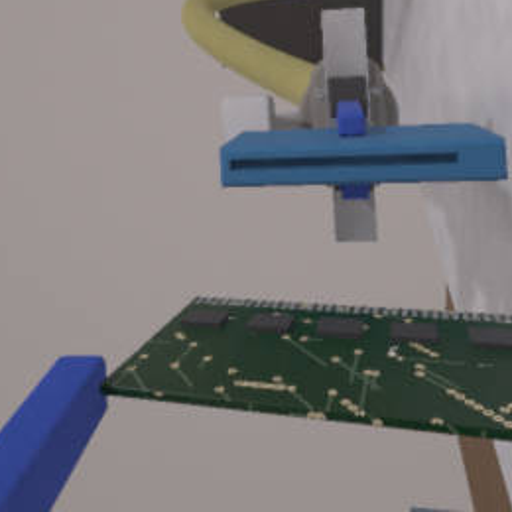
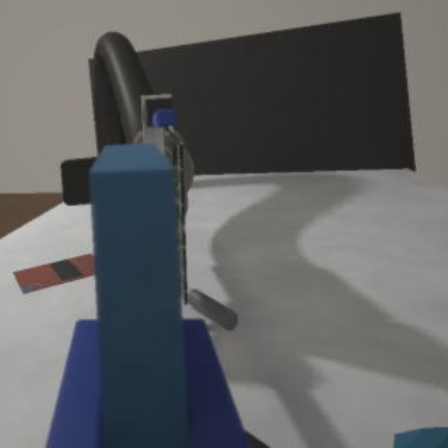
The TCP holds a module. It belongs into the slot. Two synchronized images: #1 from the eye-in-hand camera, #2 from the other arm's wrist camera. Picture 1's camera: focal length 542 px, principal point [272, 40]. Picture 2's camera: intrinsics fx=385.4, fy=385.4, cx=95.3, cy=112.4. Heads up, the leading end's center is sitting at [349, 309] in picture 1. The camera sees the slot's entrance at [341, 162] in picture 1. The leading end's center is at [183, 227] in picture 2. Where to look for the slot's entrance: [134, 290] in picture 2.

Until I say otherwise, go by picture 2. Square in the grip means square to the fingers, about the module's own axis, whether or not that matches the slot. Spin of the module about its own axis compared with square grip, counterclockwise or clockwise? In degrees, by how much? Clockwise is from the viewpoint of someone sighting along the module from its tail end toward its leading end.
1° clockwise
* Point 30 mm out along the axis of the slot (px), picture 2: [133, 250]
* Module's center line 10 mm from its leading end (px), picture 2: [179, 217]
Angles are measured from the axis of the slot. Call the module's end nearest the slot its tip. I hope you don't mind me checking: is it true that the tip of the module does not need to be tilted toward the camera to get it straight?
No
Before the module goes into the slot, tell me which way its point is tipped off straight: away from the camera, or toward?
Away
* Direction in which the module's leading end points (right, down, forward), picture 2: [-0.01, 0.14, -0.99]
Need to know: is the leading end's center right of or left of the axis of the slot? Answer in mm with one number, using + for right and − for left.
21
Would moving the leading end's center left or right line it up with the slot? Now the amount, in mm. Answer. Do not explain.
21 mm left
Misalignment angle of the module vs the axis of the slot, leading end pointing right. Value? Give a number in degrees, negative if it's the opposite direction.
2
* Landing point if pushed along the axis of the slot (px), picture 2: [214, 291]
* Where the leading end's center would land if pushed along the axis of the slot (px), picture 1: [347, 229]
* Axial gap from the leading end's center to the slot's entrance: 57 mm
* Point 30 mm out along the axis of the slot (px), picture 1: [341, 182]
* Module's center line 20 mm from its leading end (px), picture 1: [335, 350]
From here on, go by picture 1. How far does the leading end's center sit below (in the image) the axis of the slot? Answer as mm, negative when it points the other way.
22
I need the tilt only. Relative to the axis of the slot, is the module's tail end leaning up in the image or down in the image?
Up
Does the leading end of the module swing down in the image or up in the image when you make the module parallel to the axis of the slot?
Up
